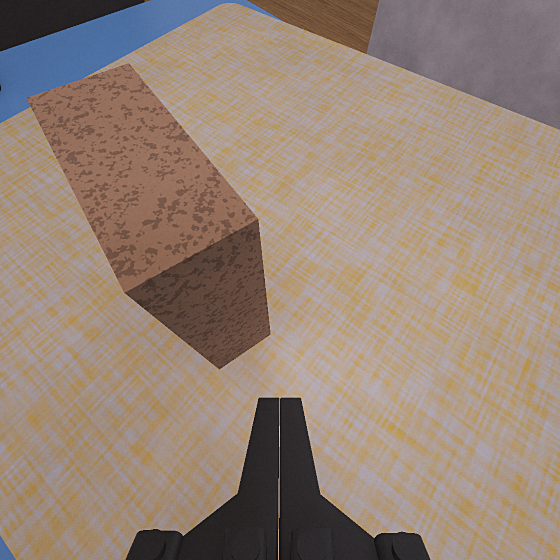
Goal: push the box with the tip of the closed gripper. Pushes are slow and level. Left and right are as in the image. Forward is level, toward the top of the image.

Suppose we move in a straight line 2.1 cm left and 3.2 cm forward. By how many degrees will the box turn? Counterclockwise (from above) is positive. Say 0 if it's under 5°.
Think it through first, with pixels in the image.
The push goes from (279, 417) to (219, 314).
In the image, it goes mostly up.
The center of mass is at (184, 250). Projected to the push's height, it's at (192, 265).
The push's line passes through the center of mass.
Pushing up, through the center of mass, slides it with almost no turn.
Answer: 0

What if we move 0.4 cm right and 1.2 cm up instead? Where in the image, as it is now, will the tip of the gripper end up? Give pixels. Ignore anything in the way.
(296, 417)
